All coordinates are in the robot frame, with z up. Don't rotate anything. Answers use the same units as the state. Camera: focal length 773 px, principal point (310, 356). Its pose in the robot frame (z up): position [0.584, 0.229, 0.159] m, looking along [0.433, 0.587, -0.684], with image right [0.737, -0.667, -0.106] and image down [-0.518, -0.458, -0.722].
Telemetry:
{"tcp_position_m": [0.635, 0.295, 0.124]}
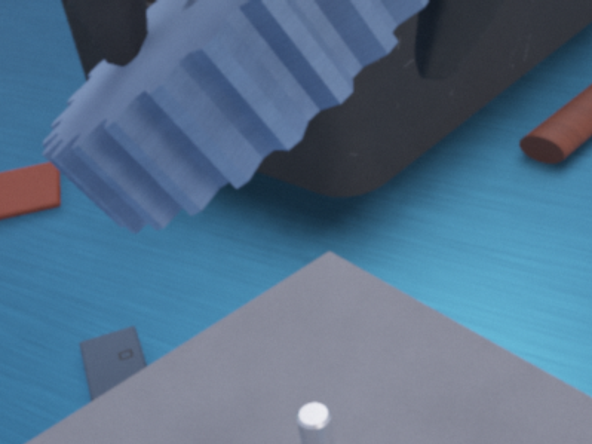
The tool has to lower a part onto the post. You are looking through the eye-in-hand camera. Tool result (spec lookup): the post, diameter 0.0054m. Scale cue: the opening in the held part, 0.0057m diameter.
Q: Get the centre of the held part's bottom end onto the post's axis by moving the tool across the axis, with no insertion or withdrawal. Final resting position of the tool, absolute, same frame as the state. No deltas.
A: [0.632, 0.293, 0.124]

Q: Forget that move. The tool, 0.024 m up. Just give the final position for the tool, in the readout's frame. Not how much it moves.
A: [0.635, 0.295, 0.148]
